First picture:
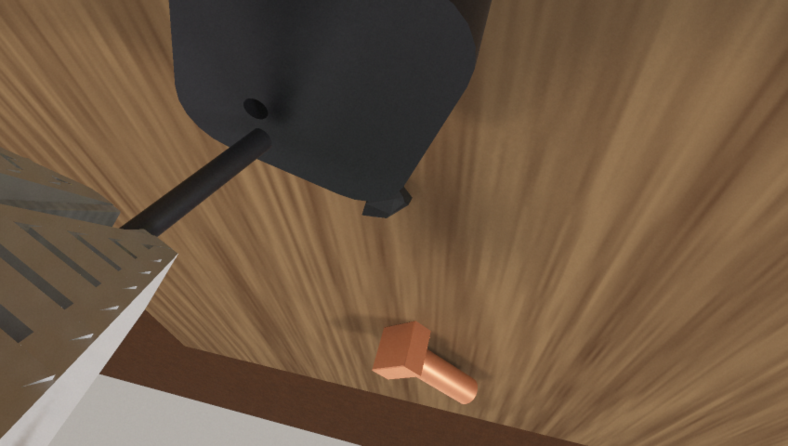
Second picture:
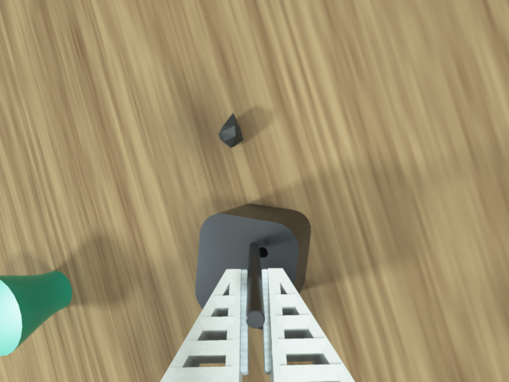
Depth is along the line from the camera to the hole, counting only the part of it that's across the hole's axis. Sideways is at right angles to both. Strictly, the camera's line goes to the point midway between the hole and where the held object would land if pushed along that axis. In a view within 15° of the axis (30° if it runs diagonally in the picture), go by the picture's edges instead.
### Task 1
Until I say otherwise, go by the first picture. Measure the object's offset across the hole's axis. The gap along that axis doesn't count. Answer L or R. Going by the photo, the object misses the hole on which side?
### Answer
R
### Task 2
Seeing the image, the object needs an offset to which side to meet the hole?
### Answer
The left
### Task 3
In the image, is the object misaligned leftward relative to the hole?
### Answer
No
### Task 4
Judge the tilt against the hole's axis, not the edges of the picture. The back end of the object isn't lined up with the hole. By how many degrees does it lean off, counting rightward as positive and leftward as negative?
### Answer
-18°
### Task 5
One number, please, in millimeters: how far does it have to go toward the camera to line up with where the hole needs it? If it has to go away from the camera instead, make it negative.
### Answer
+2.0 mm
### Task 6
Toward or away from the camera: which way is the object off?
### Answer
Away from the camera
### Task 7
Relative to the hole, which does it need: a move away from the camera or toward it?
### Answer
toward
